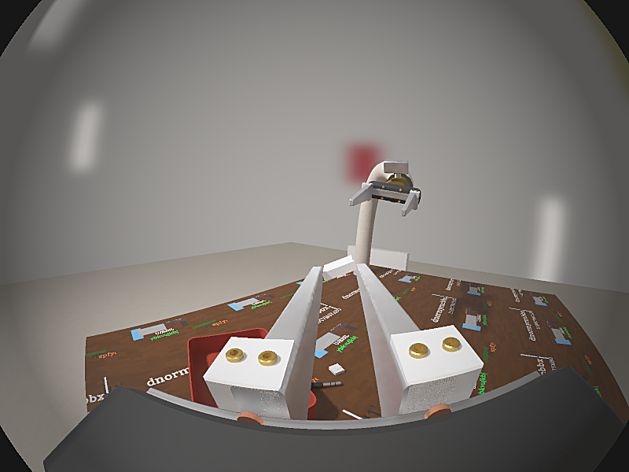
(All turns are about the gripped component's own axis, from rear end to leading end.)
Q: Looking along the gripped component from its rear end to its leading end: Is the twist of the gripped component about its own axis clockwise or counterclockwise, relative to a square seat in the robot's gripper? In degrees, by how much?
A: 18° counterclockwise

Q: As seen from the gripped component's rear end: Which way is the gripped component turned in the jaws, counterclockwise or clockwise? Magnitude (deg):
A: 18° counterclockwise

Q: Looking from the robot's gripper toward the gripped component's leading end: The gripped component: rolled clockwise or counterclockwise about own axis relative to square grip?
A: Counterclockwise

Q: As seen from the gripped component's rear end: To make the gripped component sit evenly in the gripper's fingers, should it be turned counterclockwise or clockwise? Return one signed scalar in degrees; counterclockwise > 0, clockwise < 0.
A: -18
